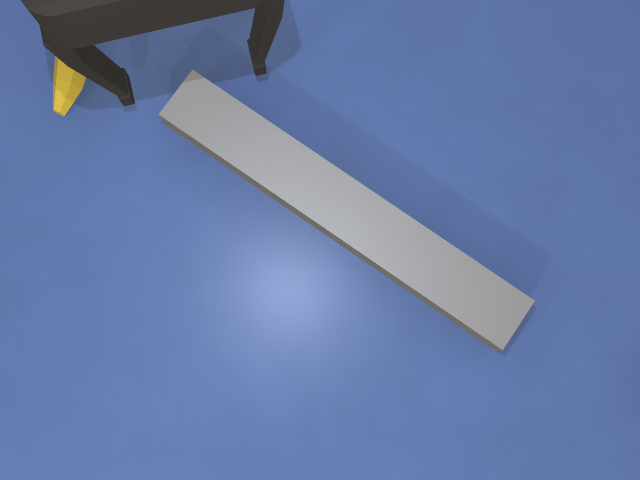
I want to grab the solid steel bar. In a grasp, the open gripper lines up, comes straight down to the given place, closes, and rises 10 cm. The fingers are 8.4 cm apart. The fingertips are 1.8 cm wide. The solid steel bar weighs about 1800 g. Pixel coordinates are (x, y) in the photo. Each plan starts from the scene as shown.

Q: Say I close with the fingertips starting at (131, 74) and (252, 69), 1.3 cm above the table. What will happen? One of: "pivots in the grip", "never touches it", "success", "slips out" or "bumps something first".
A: slips out

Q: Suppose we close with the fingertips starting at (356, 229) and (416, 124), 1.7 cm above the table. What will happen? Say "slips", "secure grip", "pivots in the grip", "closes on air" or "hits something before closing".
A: hits something before closing
